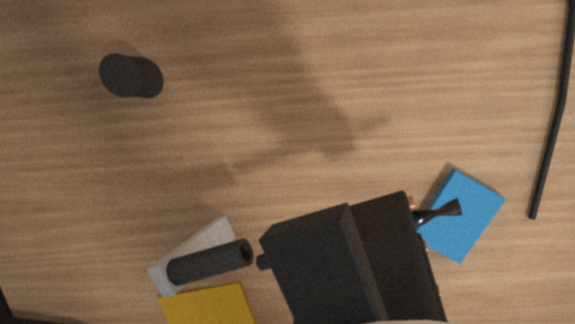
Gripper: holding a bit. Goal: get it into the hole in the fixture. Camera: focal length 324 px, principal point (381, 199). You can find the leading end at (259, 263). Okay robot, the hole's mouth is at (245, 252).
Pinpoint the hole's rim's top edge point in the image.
(243, 242)
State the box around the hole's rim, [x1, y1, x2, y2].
[240, 242, 251, 261]
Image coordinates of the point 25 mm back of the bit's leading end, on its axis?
(307, 249)
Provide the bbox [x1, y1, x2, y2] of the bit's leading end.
[255, 256, 262, 269]
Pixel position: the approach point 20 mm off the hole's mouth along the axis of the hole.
(282, 241)
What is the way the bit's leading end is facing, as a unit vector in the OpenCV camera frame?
[-0.96, 0.28, 0.08]
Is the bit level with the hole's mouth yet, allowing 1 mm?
no
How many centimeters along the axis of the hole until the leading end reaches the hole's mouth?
0.87 cm
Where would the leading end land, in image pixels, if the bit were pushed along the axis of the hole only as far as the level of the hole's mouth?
(242, 267)
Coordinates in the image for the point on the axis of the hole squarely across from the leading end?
(261, 247)
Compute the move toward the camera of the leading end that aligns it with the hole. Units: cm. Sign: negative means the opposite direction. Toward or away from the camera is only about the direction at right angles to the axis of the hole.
-0.66
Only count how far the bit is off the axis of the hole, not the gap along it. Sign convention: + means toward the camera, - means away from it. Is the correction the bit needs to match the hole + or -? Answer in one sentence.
The correction is -.
